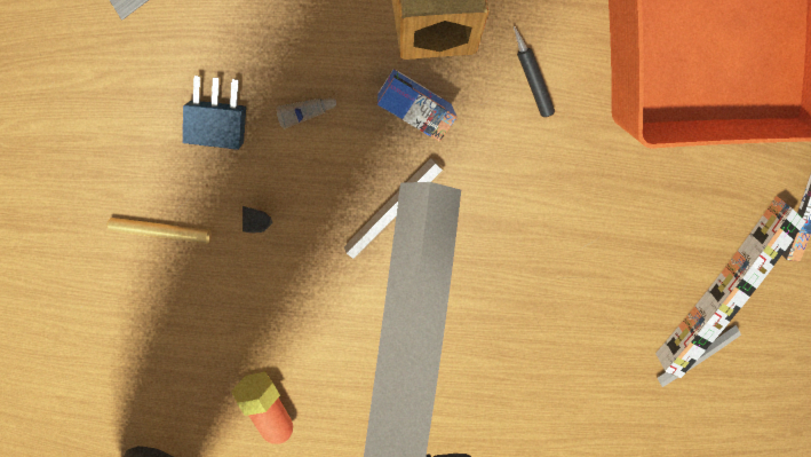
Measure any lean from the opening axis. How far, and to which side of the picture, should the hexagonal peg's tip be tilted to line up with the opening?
13.4° to the left

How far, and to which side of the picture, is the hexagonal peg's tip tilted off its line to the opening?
13.4° to the right

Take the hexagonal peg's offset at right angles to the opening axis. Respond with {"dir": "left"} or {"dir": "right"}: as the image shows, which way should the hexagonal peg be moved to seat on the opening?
{"dir": "right"}

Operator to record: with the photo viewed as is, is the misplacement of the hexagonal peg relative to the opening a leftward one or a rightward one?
Leftward

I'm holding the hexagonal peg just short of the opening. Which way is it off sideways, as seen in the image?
Left.

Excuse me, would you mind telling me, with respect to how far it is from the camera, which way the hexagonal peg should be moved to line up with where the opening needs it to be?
Nearer the camera

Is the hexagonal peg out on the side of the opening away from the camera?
Yes
